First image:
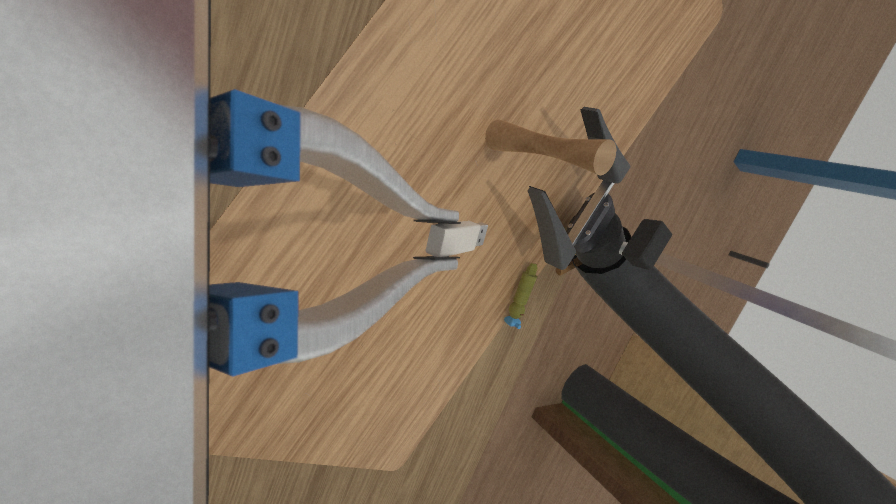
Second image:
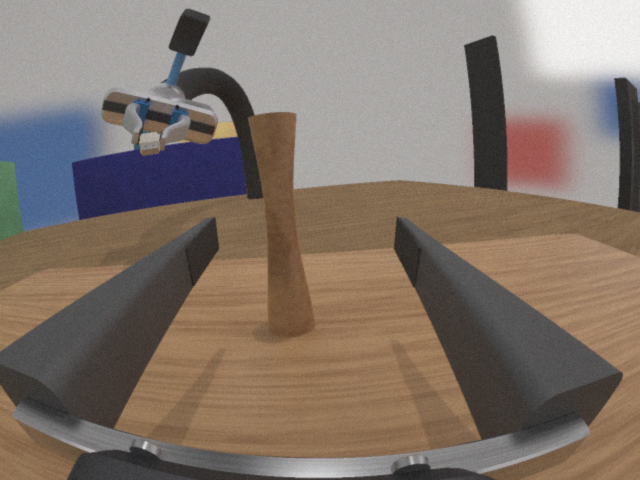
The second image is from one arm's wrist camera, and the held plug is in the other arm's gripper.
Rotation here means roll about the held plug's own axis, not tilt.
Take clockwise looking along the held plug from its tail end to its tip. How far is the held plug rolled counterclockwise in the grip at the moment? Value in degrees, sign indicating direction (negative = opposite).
-18
